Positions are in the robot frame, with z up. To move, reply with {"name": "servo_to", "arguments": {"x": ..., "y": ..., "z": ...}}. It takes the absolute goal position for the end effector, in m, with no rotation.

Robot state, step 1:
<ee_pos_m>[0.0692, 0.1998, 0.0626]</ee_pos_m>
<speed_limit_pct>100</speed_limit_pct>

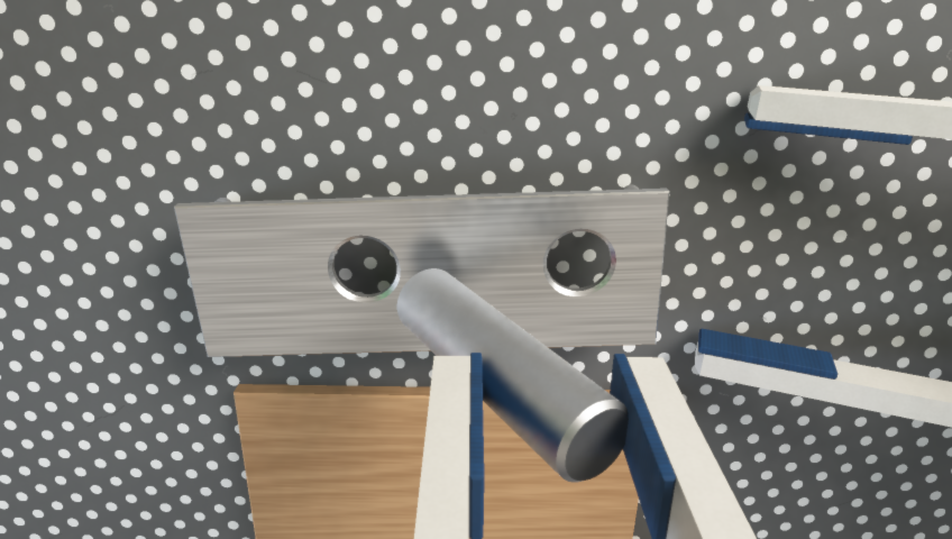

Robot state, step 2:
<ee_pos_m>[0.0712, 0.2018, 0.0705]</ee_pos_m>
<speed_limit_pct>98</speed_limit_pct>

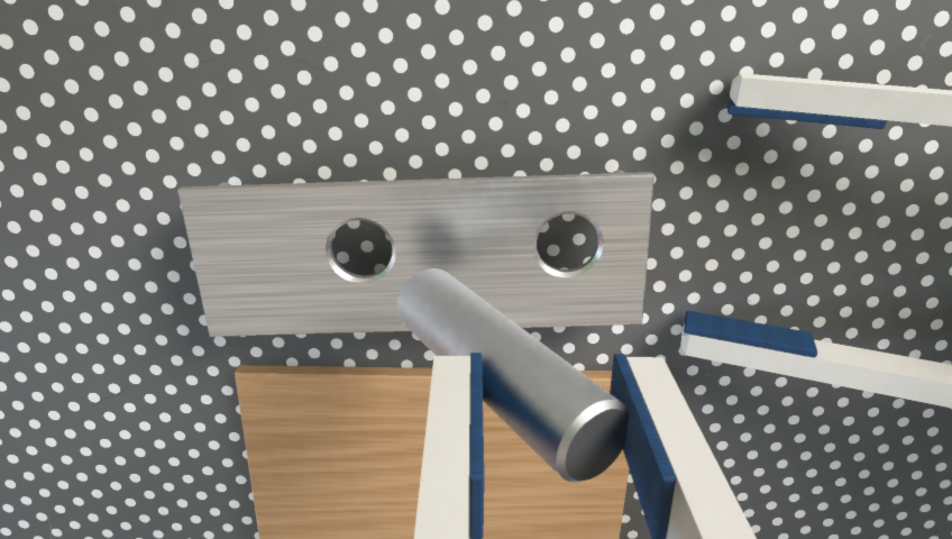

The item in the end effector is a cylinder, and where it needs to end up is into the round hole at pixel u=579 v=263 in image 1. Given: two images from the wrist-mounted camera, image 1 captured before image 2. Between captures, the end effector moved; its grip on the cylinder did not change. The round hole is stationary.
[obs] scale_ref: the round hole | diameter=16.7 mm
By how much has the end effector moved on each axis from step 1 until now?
[0.0020, 0.0020, 0.0079]
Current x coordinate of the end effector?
0.0712 m
